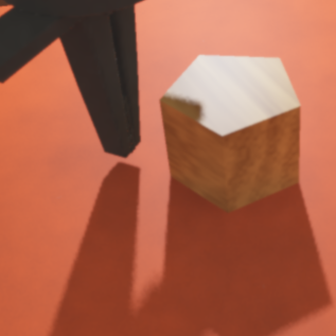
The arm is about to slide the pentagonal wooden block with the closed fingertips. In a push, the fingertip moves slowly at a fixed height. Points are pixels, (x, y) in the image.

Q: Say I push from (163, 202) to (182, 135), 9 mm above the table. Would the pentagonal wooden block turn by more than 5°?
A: Yes
